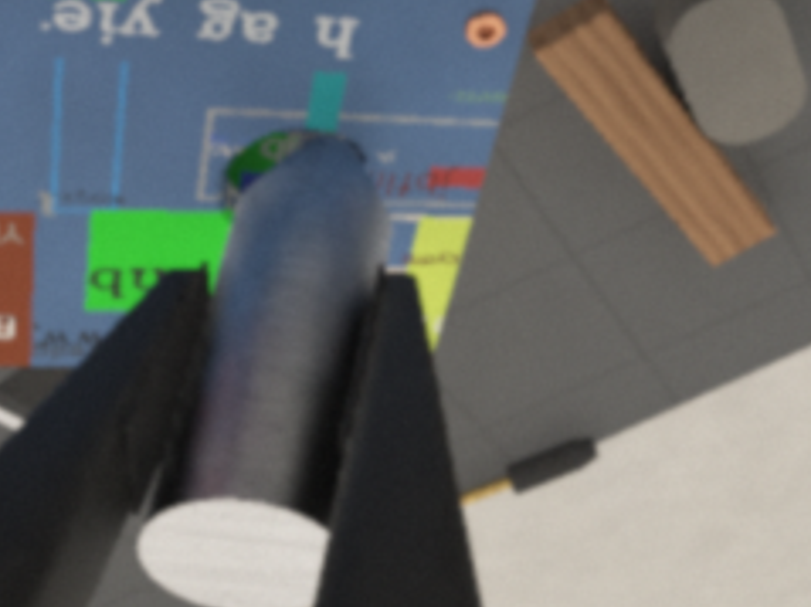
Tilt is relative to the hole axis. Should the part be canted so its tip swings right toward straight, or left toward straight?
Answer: Left
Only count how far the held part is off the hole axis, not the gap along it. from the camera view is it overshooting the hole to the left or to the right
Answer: to the right
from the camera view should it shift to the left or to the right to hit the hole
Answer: to the left
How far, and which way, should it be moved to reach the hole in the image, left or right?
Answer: 4.1 mm left
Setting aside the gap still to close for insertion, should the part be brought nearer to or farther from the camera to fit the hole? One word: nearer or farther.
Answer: farther
